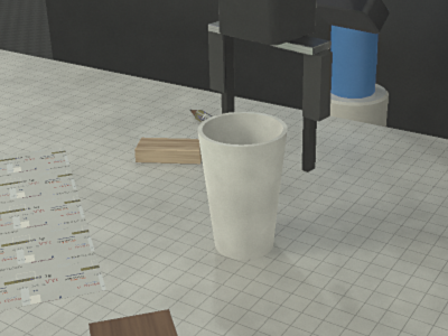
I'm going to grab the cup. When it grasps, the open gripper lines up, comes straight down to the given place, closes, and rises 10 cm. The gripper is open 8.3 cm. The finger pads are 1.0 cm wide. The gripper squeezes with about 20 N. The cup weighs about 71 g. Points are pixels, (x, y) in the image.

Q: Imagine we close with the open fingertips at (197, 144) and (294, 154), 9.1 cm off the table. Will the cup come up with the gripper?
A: Yes
